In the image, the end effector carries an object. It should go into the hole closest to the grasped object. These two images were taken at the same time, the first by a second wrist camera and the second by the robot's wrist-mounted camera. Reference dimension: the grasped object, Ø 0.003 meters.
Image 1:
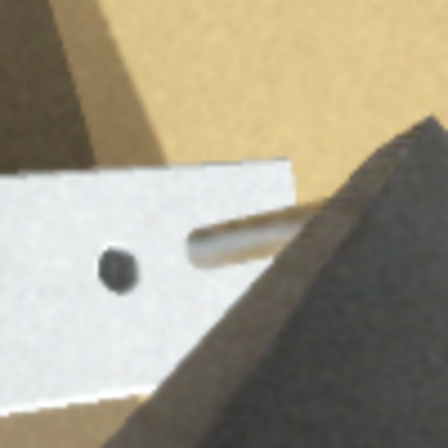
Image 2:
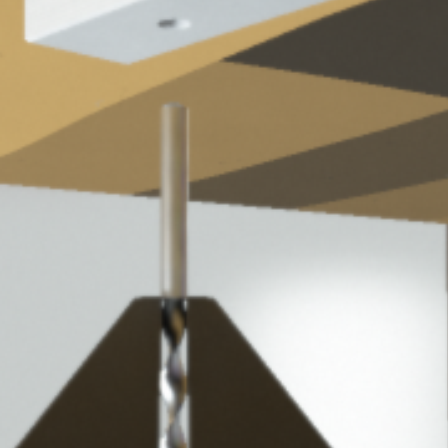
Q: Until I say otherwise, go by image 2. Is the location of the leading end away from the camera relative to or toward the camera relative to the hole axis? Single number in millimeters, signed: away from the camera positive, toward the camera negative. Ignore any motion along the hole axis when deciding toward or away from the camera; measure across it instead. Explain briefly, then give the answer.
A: Image 2: leading end at (174, 106), hole at (174, 24)
Image 1: leading end at (200, 249), hole at (119, 268)
Let g be the gap along the axis, d the offset away from image 2's camera, and s the offset to the right in image 2
s ≈ 0.0 mm
In image 2 it looks 9.0 mm out along the axis: 0.96 g + 0.29 d = 9.0
In image 1 it looks 0.0 mm across the axis (down is positive): -0.58 d - 0.81 s = 0.0
Solving: g = 9.4 mm, d = 0.0 mm
Answer: 0.0
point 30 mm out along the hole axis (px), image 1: (407, 203)
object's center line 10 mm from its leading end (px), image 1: (295, 228)
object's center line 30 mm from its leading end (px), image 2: (173, 369)
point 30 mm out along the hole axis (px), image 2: (174, 286)
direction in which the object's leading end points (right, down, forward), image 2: [0.00, -1.00, 0.05]
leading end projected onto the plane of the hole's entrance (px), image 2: (174, 24)
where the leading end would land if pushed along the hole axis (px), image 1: (119, 268)
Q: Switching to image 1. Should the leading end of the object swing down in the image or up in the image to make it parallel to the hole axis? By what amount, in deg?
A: 0 deg
